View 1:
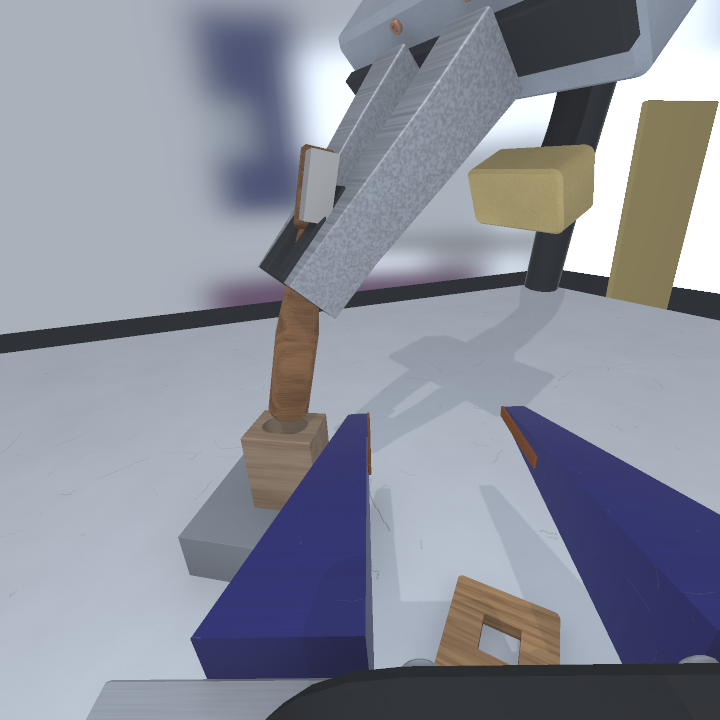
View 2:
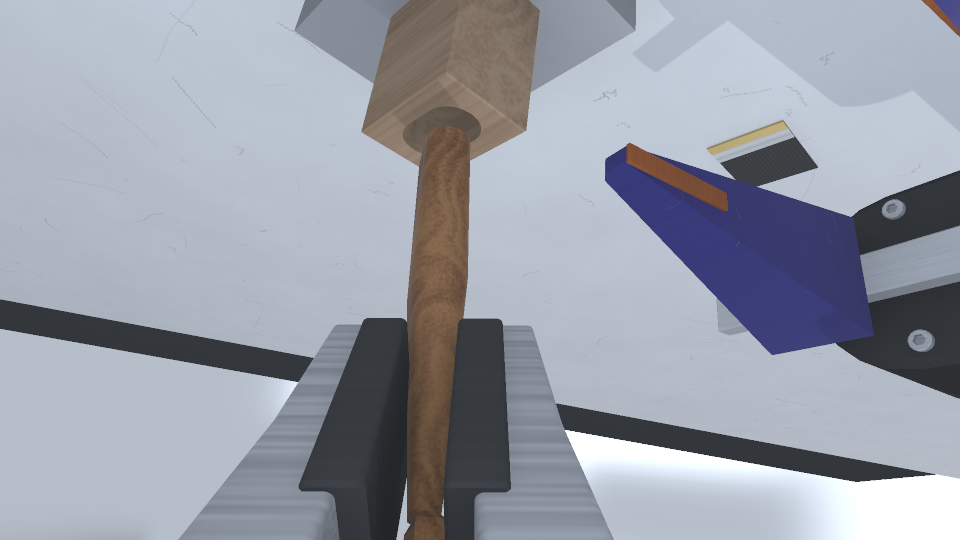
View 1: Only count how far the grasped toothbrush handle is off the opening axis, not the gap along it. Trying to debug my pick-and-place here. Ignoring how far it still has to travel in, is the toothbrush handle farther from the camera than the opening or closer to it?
Closer
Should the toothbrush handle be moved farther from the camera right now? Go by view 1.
Yes
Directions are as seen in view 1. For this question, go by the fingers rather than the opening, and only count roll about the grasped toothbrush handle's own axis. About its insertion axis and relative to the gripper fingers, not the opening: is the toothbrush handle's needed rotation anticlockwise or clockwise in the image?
anticlockwise
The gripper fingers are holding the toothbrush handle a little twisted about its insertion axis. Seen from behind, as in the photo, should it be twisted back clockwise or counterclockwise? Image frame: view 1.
Counterclockwise
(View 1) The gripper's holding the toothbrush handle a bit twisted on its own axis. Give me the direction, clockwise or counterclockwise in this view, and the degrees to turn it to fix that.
Counterclockwise, 14.0°
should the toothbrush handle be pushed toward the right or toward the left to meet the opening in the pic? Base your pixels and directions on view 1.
toward the left
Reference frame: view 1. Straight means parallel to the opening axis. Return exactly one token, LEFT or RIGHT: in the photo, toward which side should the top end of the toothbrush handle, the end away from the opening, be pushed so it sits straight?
LEFT
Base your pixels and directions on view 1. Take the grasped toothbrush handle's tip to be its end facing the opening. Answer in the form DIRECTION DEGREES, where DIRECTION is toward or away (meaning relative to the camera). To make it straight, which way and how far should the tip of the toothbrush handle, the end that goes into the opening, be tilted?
toward 3.4
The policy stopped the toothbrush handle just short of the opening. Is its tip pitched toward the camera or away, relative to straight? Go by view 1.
Its tip is pitched away from the camera.
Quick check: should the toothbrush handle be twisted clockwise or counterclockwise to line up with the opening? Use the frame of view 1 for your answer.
clockwise
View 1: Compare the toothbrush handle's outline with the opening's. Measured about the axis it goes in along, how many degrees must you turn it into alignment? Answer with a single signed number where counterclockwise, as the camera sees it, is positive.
-30.1 degrees
